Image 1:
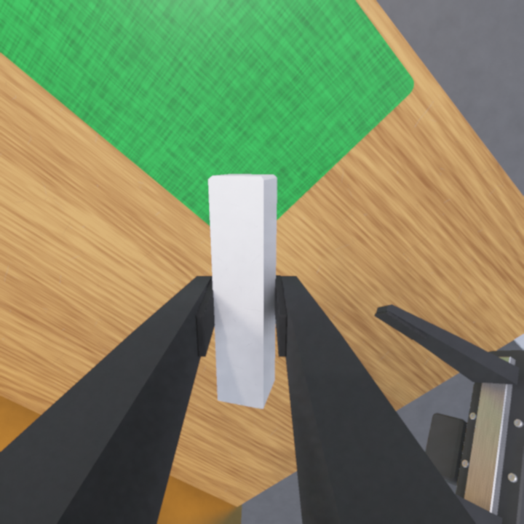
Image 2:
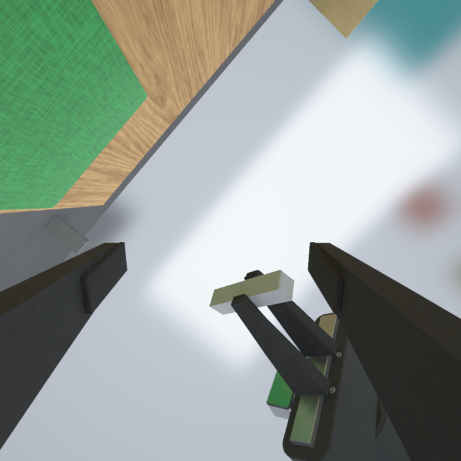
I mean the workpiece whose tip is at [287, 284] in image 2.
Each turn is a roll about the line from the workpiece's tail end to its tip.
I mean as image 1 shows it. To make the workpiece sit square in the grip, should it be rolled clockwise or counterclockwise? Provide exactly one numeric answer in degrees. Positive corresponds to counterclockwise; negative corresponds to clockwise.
+15
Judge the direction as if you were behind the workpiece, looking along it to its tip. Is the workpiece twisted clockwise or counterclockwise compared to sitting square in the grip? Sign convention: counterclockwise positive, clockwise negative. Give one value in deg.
-15
